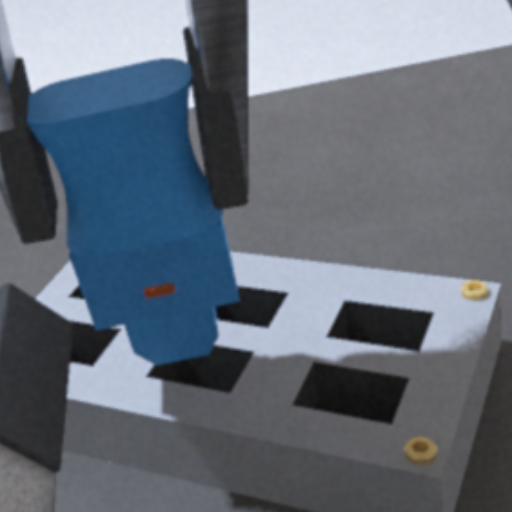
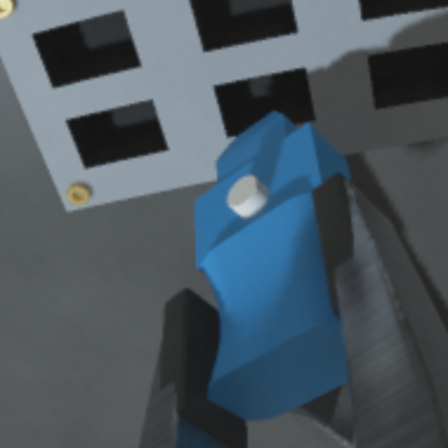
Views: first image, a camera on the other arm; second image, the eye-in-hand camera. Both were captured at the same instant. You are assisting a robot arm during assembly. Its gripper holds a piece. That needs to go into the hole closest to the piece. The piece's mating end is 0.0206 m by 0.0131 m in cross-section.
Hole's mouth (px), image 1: (200, 364)
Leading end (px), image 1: (180, 347)
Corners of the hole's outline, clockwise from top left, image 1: (172, 337), (255, 351), (230, 393), (145, 377)
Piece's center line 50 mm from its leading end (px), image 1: (132, 181)
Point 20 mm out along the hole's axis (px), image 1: (187, 300)
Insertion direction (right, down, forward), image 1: [0.18, 0.85, 0.50]
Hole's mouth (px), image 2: (265, 103)
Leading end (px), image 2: (263, 135)
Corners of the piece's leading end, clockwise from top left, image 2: (232, 140), (274, 110), (295, 131), (253, 159)
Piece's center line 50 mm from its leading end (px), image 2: (282, 284)
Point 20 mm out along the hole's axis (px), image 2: (270, 145)
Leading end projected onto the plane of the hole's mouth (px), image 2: (261, 118)
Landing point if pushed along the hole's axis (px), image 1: (186, 374)
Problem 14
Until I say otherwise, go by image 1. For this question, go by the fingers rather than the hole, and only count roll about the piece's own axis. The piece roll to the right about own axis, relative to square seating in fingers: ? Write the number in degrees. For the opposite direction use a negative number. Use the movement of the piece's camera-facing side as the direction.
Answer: -2.5
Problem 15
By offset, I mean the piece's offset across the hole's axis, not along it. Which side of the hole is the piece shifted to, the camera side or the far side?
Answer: The camera side, 2.6 mm.
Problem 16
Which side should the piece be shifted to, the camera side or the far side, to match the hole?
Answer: The far side, 2.6 mm.
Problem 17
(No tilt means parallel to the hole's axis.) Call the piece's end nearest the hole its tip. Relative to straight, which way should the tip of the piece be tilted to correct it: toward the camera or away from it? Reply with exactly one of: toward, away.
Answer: toward
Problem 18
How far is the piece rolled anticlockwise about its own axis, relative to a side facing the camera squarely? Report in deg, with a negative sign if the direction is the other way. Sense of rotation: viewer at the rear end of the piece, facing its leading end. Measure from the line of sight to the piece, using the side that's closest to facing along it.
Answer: -7.7
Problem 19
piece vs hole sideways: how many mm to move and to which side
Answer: 3.8 mm, right
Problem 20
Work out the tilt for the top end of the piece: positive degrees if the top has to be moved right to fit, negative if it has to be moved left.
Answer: +3.0°
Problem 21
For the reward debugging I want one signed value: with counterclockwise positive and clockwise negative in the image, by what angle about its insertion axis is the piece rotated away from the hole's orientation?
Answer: 28.2°
